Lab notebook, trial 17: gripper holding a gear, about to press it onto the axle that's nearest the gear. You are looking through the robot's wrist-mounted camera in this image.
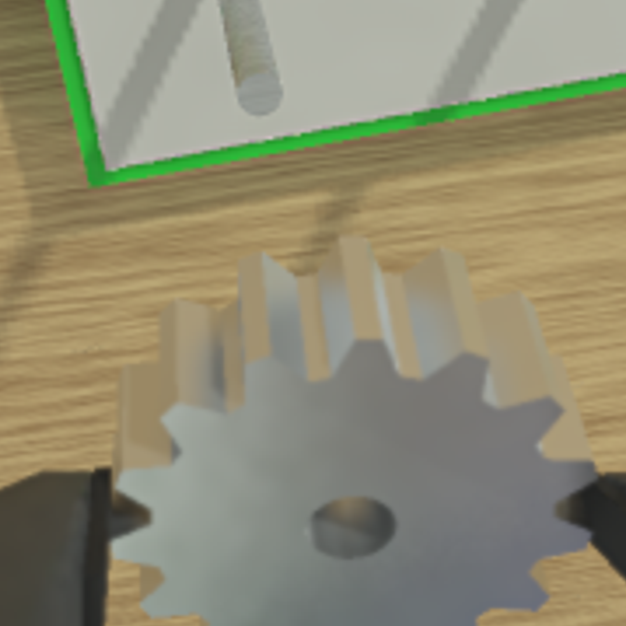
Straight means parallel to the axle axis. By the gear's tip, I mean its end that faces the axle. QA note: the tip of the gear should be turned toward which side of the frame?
Left

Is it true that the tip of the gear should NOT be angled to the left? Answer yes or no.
no

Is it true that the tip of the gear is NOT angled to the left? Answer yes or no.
yes

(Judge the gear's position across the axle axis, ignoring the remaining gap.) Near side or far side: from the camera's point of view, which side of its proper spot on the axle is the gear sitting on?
Near side

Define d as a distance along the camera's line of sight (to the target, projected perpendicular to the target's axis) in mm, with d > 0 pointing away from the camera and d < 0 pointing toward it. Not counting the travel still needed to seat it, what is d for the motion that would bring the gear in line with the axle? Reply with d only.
1

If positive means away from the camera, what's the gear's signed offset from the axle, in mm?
-1 mm

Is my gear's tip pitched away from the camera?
No.
